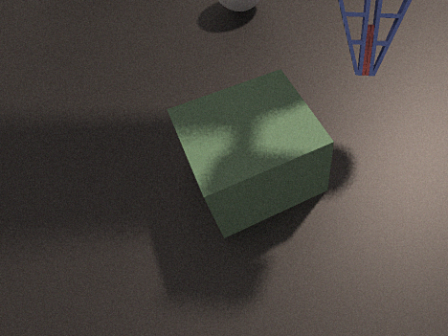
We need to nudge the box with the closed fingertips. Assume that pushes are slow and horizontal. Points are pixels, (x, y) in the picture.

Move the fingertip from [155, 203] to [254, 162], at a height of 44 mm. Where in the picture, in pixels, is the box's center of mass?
[252, 152]

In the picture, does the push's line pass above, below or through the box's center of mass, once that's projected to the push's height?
Below it

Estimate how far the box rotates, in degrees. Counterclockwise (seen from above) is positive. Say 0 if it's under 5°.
28
